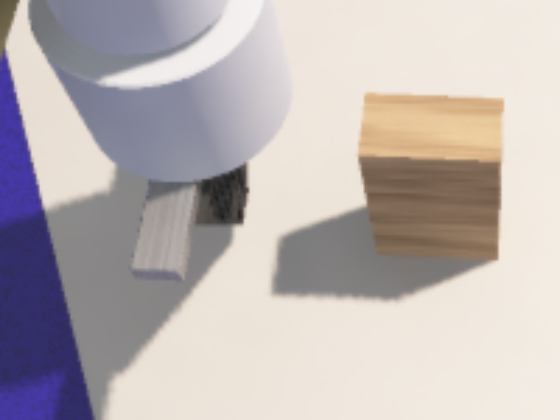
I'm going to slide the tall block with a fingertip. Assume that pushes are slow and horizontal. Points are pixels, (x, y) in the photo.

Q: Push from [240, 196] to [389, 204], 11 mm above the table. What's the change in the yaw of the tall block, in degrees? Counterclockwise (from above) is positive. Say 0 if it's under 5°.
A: 0
